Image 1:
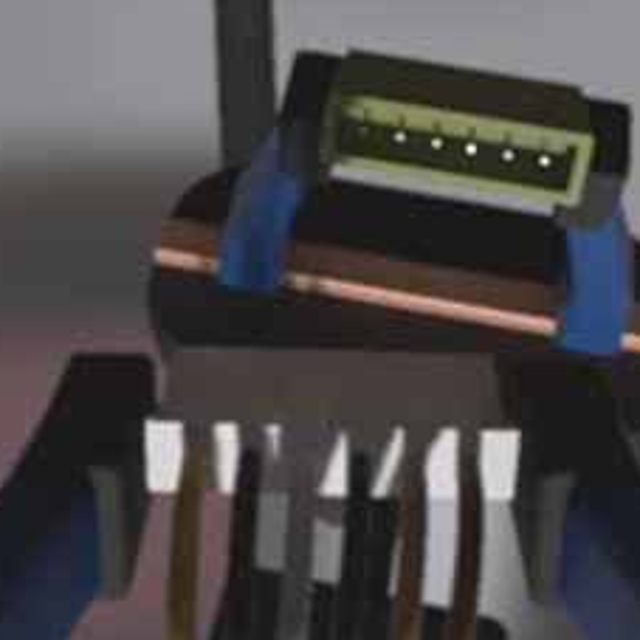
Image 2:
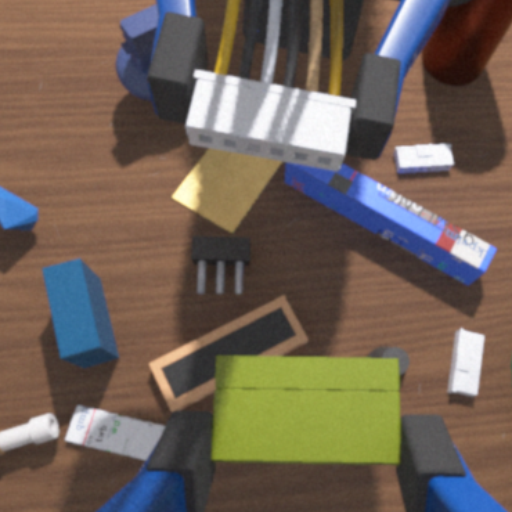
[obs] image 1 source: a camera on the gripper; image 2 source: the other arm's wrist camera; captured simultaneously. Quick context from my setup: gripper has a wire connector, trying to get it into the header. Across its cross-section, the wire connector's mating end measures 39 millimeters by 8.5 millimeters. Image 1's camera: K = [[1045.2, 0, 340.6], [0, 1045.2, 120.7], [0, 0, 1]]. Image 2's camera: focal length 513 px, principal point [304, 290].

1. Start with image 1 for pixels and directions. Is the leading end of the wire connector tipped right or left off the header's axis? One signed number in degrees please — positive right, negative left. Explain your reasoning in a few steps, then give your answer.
Leading end at [333, 378]
10 mm back along its center line: [332, 428]
If it were straight, that would be at [320, 430]
The difference has a component of 11.2 px right
At about 8.67 px/mm, that's 11.2 / 8.67 = 1.3 mm
Its back end leans asin(1.3 / 10) = 7° that way, so its leading end points left
Answer: -7
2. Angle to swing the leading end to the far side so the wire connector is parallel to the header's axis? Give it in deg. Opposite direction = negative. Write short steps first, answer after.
If it were straight, the wire connector would be seen about 37° from end-on
It's seen about 34° from end-on
Its back end leans 37 - 34 = 3° to the near side, so its leading end points to the far side
Answer: -3
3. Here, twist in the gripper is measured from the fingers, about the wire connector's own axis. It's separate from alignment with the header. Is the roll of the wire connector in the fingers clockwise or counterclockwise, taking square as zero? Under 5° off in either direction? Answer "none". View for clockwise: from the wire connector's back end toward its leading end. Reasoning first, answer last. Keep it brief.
Across its leading end, its midline runs from [175, 374] to [489, 383]
Square in the fingers, that would run from [175, 376] to [489, 381]
So it's rolled about 1° clockwise
Answer: none
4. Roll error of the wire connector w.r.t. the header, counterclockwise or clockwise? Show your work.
Across its leading end, its midline runs from [175, 374] to [489, 383]
Matched to the header, that would run from [176, 361] to [487, 396]
So it's rolled about 6° counterclockwise
Answer: Counterclockwise
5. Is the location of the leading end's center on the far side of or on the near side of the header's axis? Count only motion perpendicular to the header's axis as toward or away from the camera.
Far side
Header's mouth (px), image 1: [453, 149]
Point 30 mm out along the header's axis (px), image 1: [445, 236]
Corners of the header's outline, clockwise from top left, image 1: [338, 104], [579, 145], [568, 194], [332, 153]
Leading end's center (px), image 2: [265, 149]
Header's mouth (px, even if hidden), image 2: [307, 359]
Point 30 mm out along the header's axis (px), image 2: [309, 244]
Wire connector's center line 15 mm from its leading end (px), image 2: [275, 99]
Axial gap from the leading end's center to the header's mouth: 50.9 mm
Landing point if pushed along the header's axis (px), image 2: [257, 353]
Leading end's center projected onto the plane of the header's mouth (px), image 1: [376, 198]
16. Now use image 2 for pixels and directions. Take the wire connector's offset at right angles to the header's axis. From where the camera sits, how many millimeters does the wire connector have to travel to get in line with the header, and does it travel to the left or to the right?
11.8 mm, to the right
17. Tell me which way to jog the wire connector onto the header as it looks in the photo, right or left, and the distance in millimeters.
Right, 11.8 millimeters
